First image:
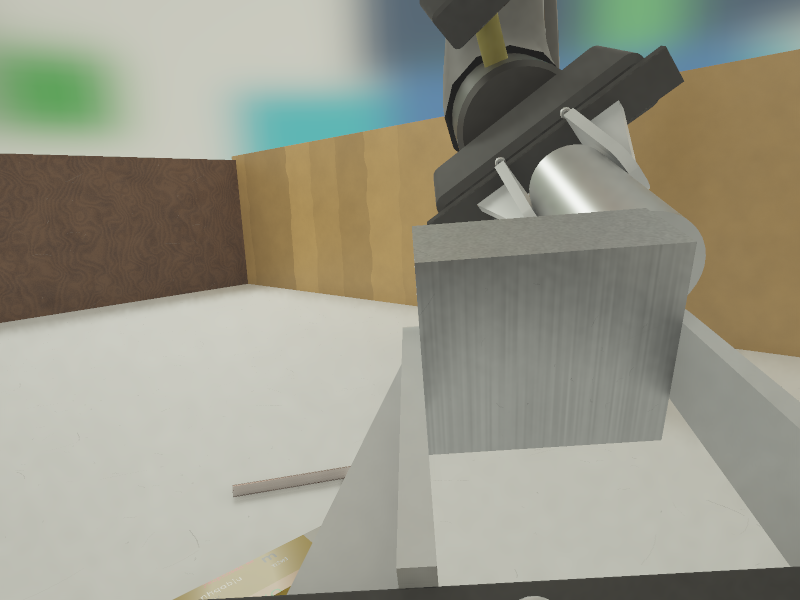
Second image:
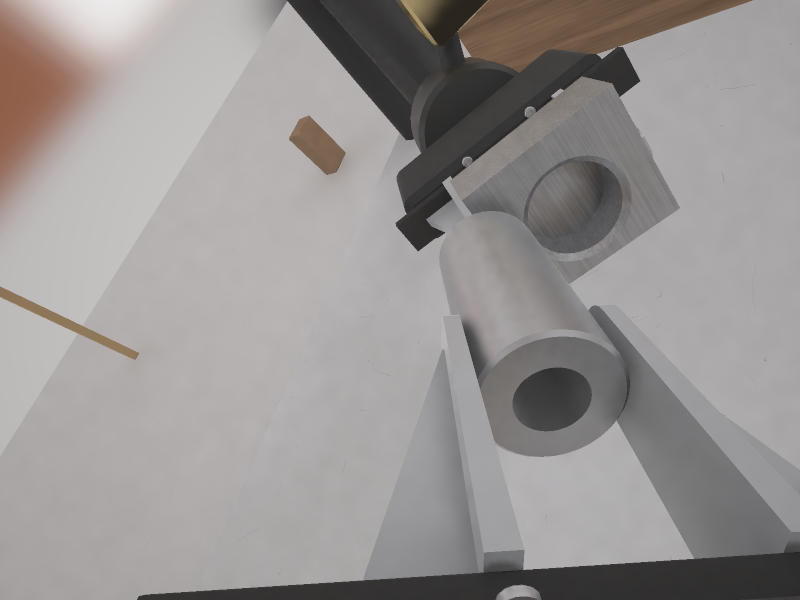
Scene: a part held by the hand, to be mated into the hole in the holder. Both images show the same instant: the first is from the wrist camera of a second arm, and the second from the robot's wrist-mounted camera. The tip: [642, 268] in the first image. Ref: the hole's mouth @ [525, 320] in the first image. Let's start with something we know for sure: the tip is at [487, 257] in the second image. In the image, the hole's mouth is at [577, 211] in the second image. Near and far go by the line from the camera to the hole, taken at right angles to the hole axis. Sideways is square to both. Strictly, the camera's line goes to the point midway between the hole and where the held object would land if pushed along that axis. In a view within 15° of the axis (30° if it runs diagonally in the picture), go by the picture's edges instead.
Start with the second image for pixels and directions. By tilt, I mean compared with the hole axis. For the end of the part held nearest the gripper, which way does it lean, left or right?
left
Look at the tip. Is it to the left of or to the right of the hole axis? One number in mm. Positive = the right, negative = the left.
-29.7
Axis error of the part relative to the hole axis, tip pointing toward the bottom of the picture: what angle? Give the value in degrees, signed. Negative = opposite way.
1
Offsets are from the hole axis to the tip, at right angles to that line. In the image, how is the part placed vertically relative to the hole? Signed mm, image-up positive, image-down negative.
-12.4 mm
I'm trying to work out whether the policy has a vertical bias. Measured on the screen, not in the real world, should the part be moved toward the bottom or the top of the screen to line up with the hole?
Top
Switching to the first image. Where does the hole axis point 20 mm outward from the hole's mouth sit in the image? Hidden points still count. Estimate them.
[509, 287]
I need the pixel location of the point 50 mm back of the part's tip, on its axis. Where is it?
[586, 204]
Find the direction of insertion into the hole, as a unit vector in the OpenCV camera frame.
[0.00, 0.44, -0.90]
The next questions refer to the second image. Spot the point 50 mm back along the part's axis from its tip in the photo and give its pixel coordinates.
[525, 340]
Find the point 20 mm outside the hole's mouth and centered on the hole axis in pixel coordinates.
[604, 233]
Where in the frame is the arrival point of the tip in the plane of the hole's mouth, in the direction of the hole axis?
[483, 249]
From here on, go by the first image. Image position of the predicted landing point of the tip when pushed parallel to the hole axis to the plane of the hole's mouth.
[653, 278]
